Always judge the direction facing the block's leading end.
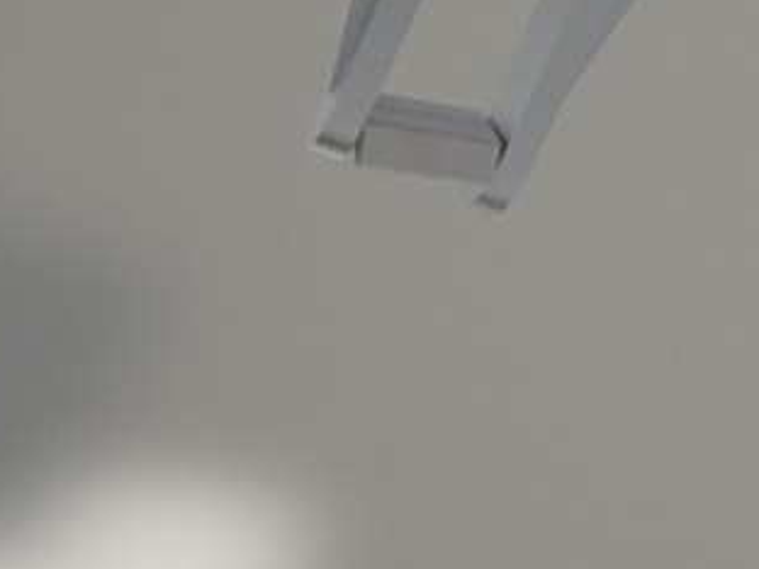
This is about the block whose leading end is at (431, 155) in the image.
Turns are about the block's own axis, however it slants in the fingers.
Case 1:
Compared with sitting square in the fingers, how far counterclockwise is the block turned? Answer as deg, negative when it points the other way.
12
